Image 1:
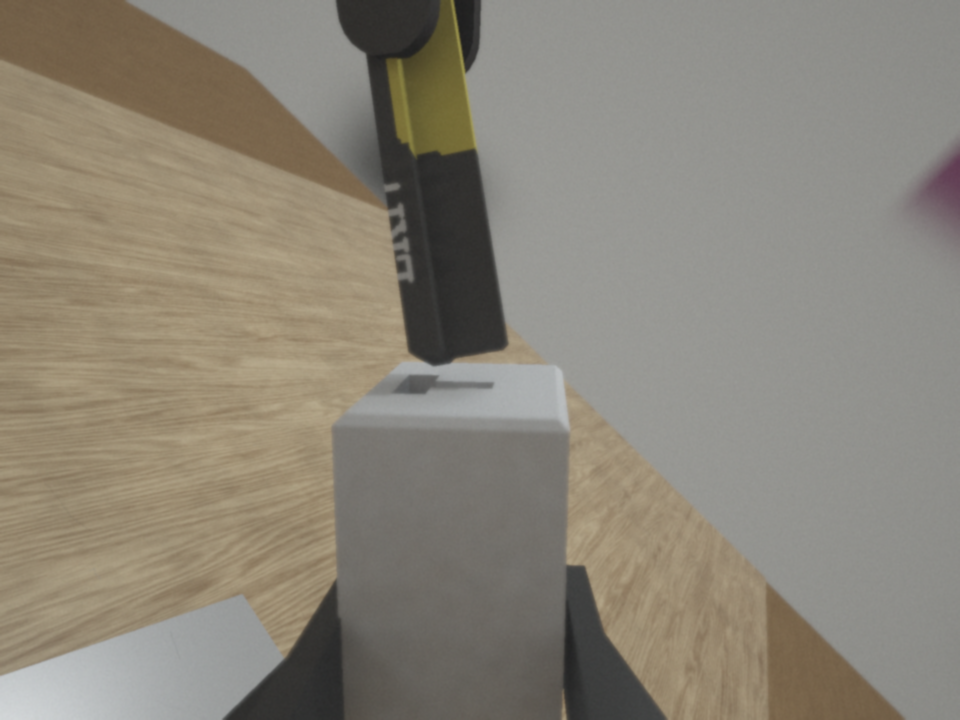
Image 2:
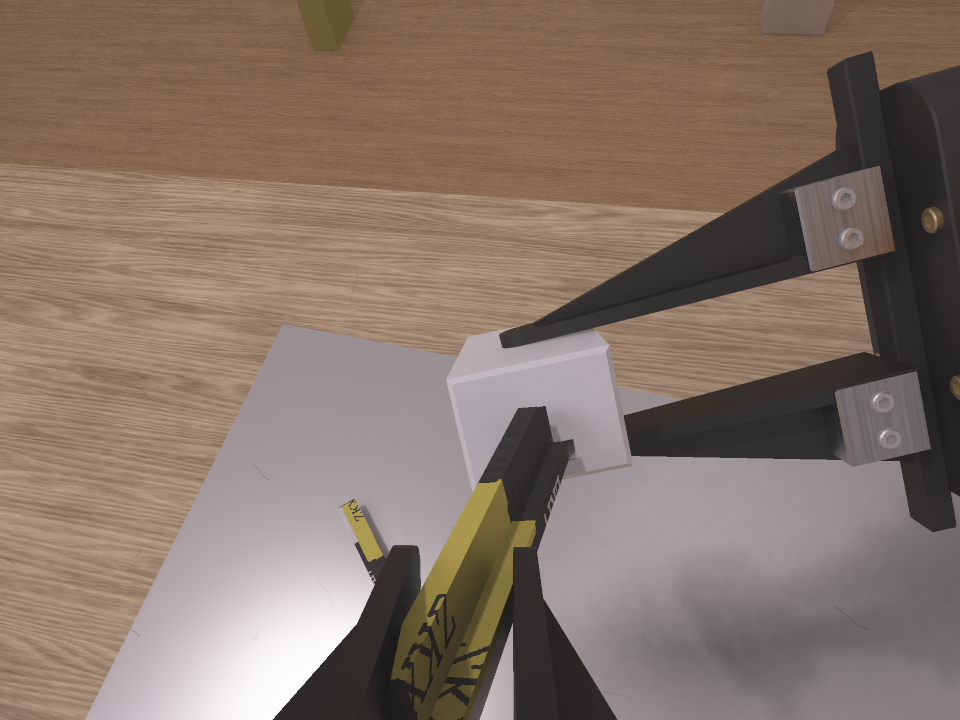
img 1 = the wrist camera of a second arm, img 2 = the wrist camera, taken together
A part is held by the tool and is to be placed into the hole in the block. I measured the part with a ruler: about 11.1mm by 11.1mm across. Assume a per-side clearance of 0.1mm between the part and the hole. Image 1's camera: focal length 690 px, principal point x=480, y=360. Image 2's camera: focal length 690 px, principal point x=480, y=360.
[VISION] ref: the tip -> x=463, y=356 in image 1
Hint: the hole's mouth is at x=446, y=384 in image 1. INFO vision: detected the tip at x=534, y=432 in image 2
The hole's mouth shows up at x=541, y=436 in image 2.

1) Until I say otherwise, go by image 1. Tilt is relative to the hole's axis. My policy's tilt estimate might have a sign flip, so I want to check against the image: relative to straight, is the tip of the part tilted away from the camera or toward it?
The tip is tilted toward the camera.
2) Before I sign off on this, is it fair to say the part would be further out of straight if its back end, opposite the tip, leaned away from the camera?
Yes
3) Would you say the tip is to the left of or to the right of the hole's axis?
Right
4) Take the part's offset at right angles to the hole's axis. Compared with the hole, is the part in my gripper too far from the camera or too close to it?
It's too far from the camera.
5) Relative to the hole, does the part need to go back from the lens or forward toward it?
Forward toward the lens, 1 mm.
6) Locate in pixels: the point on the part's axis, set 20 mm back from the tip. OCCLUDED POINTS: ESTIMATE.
x=439, y=199
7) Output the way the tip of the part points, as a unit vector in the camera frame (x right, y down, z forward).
[0.15, 0.98, -0.13]
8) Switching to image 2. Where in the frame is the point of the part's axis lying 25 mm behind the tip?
x=498, y=511
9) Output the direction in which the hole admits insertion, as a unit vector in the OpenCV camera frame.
[0.05, -0.16, 0.99]
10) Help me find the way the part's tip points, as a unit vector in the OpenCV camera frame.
[0.29, -0.39, 0.88]
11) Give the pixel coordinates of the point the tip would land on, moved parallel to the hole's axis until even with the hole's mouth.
x=534, y=427
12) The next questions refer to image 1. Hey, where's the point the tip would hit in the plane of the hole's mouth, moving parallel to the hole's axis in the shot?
x=463, y=383
